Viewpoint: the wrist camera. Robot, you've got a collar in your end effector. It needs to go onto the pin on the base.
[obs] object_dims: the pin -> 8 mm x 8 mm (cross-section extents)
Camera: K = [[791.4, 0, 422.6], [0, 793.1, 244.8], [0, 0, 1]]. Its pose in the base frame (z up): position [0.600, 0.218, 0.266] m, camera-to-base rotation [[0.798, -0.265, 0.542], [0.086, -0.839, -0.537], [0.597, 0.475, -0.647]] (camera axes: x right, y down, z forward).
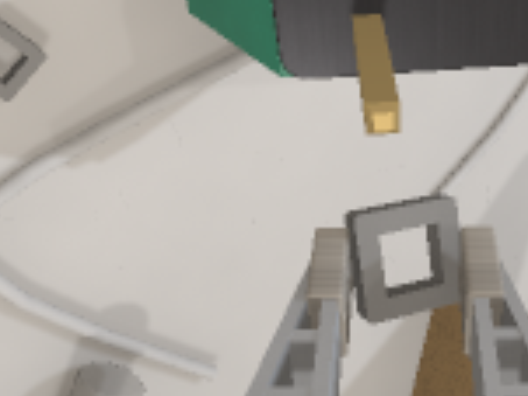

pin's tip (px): (383, 122)
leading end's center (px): (400, 254)
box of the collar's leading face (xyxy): [342, 192, 453, 317]
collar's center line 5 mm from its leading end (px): (411, 259)
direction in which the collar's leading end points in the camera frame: [-0.42, -0.17, 0.89]
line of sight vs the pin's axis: 28°
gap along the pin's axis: 43.1 mm
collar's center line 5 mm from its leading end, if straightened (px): (403, 271)
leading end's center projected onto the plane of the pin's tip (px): (381, 139)
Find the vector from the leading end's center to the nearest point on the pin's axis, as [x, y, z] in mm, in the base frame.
[-0.1, 4.4, 0.2]
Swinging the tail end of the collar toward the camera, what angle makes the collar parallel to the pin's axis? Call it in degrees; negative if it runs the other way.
-23
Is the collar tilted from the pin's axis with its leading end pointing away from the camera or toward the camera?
away
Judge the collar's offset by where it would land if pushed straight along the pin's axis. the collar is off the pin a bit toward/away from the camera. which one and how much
away, 4.3 mm
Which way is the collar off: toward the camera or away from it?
Away from the camera, 4.3 mm.
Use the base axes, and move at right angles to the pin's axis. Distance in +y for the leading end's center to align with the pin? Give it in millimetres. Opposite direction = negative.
4.4
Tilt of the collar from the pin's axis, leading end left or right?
left
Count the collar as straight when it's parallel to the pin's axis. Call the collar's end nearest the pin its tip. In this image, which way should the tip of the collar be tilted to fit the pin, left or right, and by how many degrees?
Right, 21 degrees
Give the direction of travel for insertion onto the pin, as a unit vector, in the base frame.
[0.49, 0.06, -0.87]
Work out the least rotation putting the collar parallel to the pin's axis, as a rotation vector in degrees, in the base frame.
[23, -17, 12]
